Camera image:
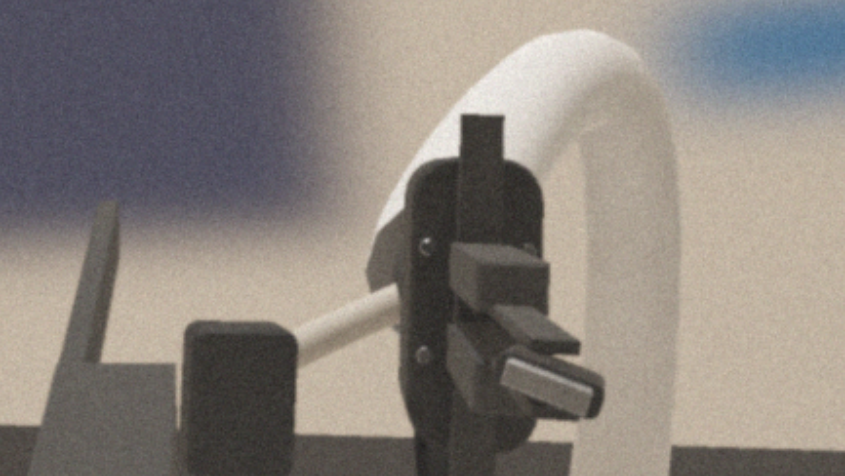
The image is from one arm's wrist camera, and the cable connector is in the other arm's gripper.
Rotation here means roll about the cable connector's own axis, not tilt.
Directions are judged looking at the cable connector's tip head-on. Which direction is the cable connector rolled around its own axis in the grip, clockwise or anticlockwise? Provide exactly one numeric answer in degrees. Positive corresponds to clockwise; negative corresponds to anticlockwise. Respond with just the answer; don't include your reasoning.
16

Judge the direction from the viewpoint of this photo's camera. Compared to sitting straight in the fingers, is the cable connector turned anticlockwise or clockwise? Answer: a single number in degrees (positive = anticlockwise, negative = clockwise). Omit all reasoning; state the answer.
-16

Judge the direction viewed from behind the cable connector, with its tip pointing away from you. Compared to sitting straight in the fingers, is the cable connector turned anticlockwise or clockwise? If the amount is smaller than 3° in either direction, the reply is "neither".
anticlockwise

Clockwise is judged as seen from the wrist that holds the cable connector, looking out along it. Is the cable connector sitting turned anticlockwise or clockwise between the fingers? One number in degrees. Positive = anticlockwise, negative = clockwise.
16
